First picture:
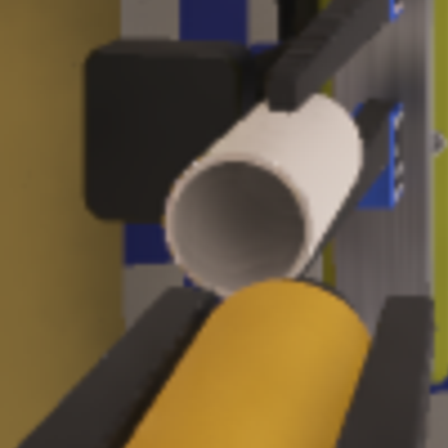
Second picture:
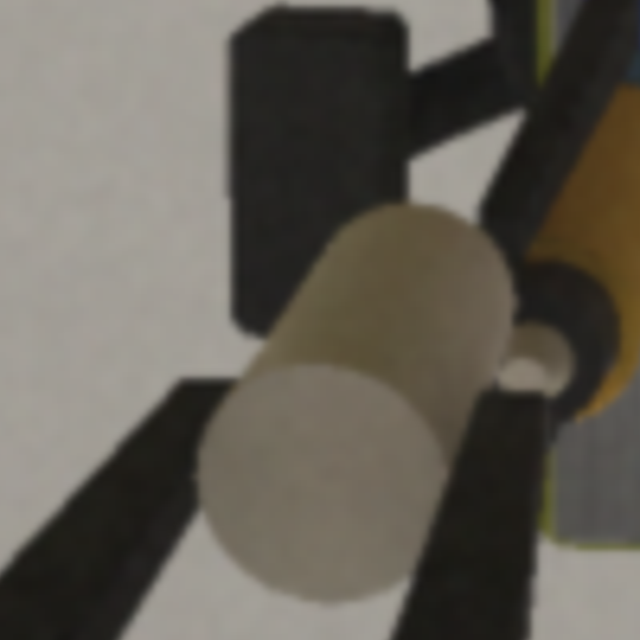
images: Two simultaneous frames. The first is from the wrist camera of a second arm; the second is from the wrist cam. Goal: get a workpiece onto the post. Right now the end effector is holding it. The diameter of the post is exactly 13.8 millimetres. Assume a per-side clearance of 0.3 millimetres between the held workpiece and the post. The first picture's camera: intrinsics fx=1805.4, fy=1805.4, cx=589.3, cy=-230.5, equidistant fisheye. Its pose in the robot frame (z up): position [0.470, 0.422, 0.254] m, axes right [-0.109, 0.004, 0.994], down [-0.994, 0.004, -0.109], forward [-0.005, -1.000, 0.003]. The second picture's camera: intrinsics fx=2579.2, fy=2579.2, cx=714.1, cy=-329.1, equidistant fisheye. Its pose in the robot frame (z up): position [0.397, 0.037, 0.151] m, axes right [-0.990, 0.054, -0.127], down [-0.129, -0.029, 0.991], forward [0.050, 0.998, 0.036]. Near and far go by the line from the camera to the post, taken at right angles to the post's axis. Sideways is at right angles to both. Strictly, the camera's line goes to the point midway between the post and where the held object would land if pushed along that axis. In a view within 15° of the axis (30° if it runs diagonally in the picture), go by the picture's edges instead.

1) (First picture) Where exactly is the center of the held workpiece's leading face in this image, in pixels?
x=238, y=227
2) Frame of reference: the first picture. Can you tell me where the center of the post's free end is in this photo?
x=309, y=316
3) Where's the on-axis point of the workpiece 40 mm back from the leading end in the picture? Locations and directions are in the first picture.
x=292, y=161
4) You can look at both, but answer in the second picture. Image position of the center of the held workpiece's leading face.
x=414, y=299
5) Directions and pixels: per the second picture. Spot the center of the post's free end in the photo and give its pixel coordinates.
x=523, y=382
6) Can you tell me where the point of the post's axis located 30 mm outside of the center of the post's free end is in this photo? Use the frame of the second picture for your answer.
x=471, y=501
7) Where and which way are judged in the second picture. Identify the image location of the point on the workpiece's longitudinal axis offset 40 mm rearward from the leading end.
x=339, y=451
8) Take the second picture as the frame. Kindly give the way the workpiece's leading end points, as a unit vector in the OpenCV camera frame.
[0.01, -0.02, 1.00]
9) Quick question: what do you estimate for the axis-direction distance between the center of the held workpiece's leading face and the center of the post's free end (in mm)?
4.5 mm
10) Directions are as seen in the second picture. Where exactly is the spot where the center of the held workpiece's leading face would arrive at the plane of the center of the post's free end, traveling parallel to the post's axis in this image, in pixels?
x=423, y=285
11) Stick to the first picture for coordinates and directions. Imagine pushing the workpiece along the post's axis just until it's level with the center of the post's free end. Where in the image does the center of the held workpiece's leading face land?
x=230, y=238
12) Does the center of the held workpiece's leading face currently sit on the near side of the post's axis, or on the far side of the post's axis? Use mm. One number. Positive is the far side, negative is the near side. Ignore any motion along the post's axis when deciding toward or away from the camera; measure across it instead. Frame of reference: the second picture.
-3.5
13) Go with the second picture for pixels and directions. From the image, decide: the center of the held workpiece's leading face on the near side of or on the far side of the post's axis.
Near side
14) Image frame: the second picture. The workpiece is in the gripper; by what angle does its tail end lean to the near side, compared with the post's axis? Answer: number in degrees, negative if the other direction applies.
1
